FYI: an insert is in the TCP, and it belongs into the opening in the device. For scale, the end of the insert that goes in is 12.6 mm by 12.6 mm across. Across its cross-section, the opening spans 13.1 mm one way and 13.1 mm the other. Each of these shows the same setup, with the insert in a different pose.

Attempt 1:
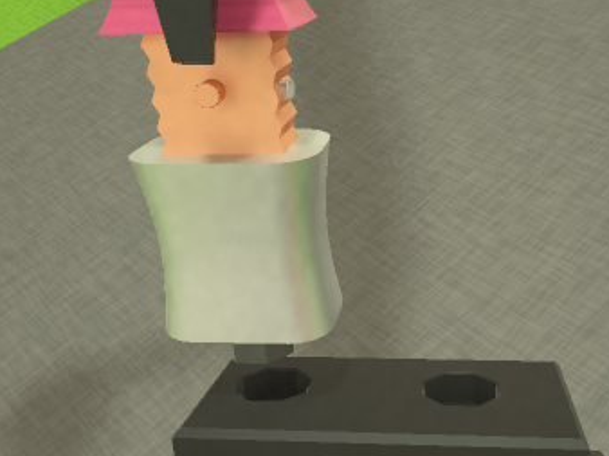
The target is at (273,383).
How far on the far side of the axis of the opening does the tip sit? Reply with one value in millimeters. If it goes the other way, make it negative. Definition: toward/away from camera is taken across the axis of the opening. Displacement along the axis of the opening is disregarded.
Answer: -4.8
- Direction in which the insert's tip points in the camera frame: [0.03, 0.89, 0.46]
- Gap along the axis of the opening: 9.8 mm

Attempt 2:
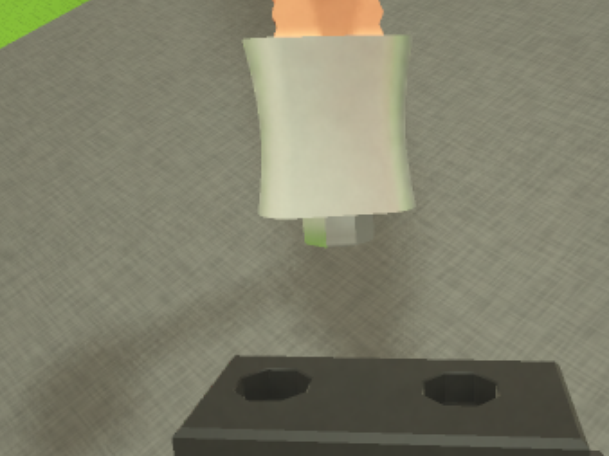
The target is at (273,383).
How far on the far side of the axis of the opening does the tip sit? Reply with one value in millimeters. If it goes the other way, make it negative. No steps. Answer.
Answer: 7.5
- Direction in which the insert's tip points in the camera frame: [0.03, 0.95, 0.32]
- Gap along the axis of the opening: 24.8 mm
